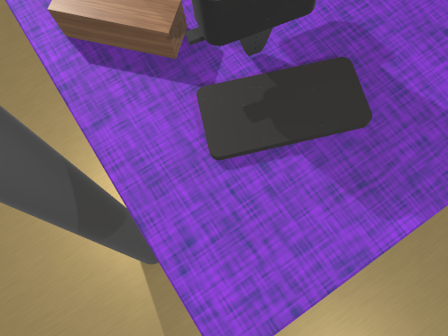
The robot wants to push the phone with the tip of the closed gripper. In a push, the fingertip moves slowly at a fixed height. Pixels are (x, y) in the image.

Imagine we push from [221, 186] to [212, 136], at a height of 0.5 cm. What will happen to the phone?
It slides, and turns clockwise by about 15° (seen from above).
